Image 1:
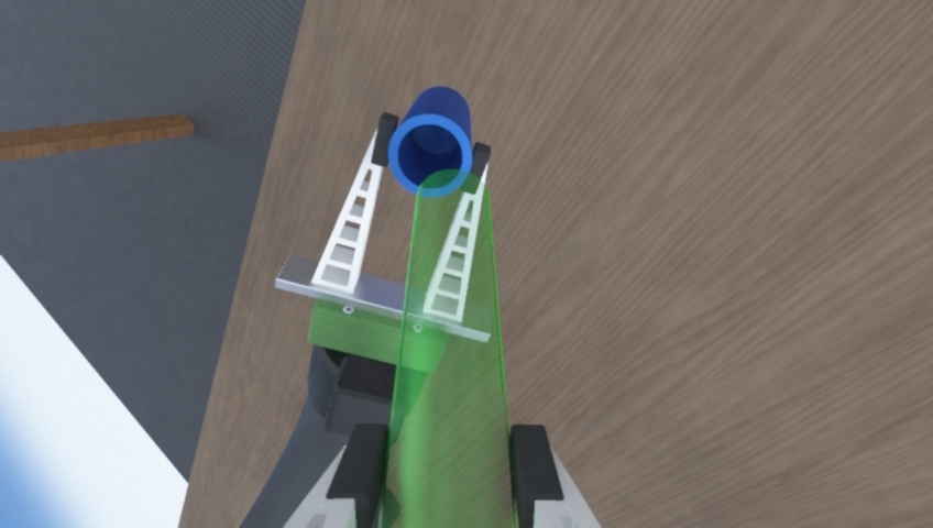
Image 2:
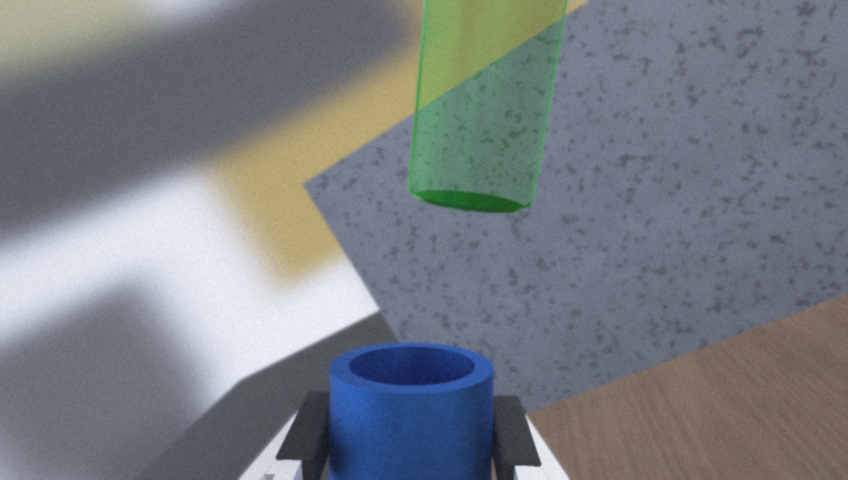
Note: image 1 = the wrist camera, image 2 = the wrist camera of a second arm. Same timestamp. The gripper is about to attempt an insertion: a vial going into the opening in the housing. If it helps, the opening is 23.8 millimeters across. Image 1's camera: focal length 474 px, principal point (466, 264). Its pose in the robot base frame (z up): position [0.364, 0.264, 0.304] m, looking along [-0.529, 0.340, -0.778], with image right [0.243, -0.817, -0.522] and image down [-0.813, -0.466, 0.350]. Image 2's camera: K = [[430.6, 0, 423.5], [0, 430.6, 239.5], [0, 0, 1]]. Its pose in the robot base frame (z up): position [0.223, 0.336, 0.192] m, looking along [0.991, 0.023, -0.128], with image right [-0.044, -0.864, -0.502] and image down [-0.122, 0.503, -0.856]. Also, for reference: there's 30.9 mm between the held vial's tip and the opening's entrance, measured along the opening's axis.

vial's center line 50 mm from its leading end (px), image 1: (451, 322)

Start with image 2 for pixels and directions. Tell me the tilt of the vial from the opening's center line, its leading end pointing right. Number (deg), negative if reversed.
-6

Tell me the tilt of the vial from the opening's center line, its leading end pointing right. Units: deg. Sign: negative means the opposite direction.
-6
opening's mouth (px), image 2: (412, 363)

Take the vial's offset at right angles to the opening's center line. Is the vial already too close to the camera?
Yes

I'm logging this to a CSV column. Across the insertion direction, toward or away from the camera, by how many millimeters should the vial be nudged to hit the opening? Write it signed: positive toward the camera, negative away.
-2.0
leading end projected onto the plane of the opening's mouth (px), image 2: (466, 367)
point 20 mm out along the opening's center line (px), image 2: (413, 258)
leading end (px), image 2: (469, 200)
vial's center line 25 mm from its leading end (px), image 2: (488, 53)

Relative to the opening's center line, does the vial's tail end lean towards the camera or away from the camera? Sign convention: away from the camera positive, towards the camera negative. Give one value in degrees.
-14

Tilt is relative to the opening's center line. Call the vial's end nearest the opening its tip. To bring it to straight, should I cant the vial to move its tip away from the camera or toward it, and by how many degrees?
Tip toward the camera, 14°
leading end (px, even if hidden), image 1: (452, 199)
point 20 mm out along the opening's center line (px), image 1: (426, 173)
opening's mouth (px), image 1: (430, 157)
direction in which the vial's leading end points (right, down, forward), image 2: [-0.10, 0.96, 0.27]
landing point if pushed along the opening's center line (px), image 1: (455, 171)
